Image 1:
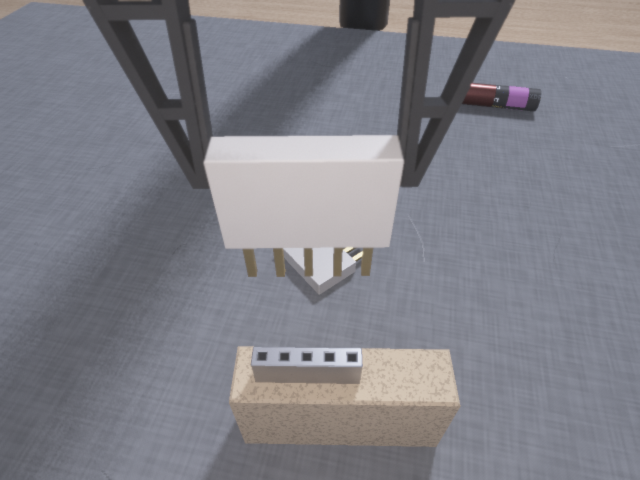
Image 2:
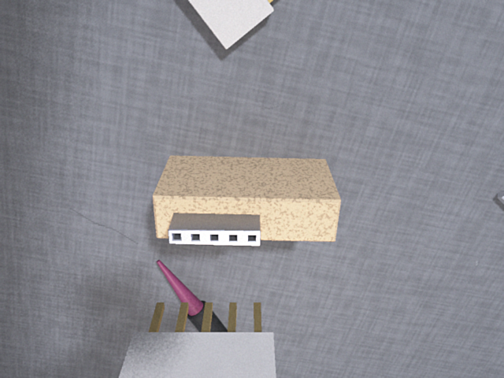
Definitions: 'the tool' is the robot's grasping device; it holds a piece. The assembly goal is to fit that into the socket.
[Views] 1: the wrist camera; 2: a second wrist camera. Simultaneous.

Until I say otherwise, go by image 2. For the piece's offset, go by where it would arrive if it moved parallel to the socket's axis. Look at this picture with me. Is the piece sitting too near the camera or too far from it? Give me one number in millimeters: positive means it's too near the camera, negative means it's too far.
+3.3 mm
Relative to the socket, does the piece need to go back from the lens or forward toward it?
Back from the lens, 3.3 mm.
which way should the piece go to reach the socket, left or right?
left
